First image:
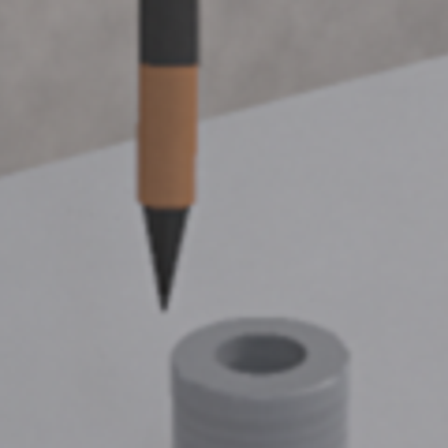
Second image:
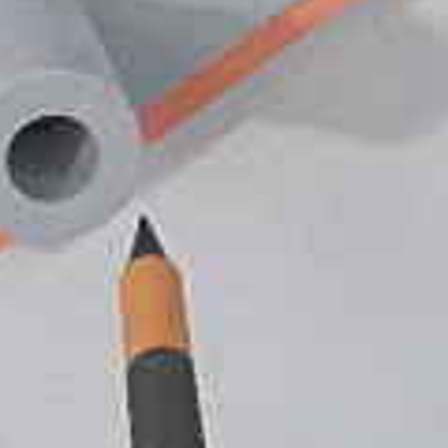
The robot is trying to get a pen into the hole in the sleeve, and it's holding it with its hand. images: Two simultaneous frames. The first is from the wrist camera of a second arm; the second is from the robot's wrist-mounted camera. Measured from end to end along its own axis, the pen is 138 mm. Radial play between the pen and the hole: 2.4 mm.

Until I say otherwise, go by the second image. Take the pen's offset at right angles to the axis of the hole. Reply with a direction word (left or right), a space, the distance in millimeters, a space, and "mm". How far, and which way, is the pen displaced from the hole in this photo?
right 8.6 mm
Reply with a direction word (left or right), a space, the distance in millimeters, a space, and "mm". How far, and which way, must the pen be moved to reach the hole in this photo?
left 8.6 mm
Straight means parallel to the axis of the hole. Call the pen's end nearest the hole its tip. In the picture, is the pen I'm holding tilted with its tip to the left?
No
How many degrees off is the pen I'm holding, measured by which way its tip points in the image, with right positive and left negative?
8°
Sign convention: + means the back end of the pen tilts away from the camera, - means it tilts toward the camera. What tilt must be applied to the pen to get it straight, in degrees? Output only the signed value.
-5
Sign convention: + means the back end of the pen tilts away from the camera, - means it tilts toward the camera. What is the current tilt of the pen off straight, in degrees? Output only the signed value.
+5
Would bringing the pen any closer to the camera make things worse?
No
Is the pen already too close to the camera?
No
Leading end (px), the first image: x=163, y=310
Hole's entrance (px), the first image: x=260, y=353
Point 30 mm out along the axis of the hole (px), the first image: x=259, y=145
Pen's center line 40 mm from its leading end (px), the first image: x=169, y=16
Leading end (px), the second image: x=143, y=217
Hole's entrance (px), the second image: x=53, y=159
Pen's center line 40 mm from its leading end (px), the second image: x=164, y=410
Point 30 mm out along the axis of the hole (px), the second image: x=83, y=257
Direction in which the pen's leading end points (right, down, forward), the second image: [-0.11, -0.40, 0.91]
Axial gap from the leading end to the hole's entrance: 6.4 mm
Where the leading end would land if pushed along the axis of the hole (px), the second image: x=135, y=198
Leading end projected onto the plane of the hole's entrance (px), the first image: x=165, y=353
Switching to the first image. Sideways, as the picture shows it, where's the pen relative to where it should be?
Too far left
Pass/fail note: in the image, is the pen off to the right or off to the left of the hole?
Off to the left
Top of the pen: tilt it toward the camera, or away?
Toward
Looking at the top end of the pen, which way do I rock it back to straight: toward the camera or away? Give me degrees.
Toward the camera, 9°
